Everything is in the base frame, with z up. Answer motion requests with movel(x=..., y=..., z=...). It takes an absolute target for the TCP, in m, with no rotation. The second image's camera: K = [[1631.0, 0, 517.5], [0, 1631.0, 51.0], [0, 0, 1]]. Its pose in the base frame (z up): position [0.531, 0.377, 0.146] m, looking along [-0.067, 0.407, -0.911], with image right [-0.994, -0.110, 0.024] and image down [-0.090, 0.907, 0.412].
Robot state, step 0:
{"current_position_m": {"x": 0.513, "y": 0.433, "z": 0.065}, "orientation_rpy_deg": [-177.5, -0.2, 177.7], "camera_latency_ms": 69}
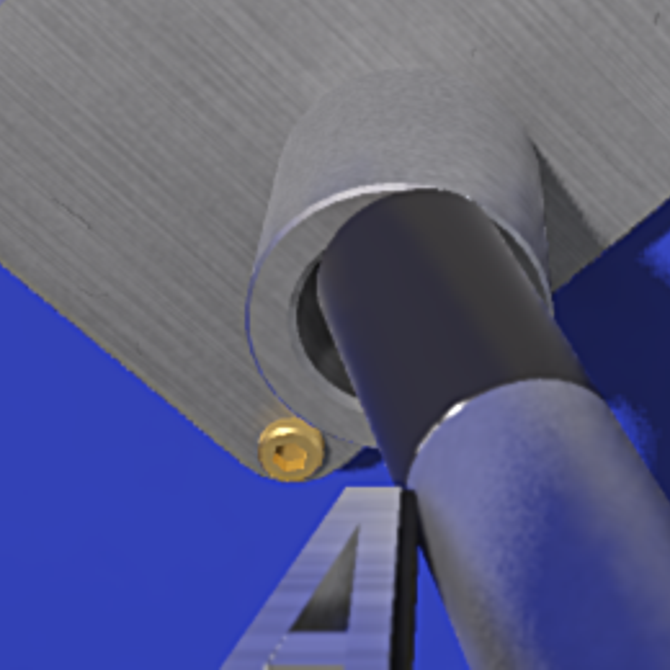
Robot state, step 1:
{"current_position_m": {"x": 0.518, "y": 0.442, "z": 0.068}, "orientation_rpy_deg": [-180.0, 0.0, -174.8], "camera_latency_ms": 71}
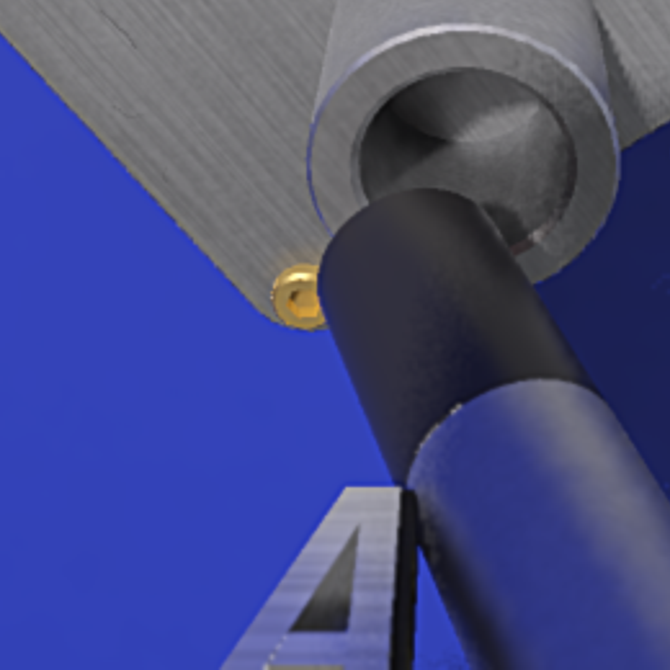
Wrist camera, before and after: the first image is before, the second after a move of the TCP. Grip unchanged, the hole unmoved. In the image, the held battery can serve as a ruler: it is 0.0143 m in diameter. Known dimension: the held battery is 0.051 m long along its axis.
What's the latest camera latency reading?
71 ms
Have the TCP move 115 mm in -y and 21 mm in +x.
movel(x=0.539, y=0.327, z=0.068)
